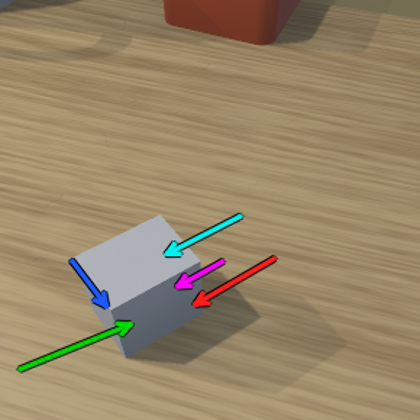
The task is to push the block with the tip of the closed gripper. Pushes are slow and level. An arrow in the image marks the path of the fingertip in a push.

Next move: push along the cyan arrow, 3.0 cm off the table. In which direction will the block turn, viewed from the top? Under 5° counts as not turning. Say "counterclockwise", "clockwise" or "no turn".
no turn
